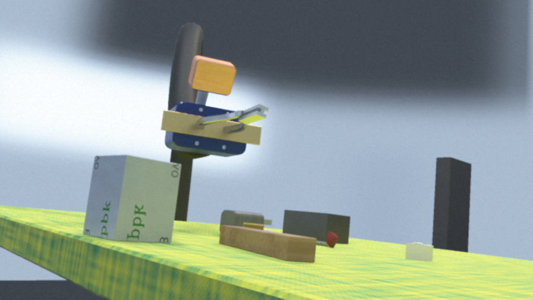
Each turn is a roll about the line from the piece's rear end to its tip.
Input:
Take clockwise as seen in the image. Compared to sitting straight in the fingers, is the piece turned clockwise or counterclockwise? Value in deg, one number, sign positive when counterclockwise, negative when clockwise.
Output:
-12.6
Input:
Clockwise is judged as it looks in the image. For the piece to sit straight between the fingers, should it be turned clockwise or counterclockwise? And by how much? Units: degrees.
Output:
12.6° counterclockwise
